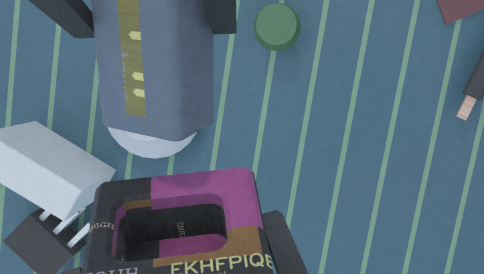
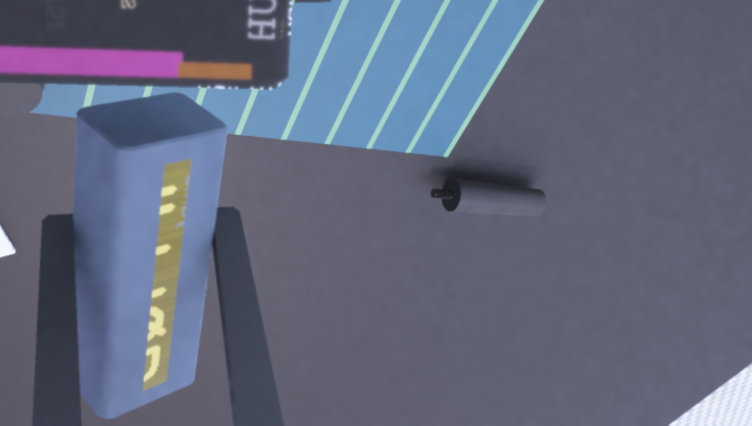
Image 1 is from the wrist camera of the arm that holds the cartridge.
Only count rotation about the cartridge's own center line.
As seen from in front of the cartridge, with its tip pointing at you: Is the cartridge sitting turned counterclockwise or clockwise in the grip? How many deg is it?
Counterclockwise, 26 deg
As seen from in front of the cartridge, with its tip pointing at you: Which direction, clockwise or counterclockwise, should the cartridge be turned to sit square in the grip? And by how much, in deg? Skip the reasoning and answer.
Clockwise, 26 deg
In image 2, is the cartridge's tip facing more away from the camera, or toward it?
Toward
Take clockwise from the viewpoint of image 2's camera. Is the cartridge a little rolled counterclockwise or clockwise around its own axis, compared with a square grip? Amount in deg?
Counterclockwise, 26 deg
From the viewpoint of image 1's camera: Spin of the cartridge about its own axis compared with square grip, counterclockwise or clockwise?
Clockwise
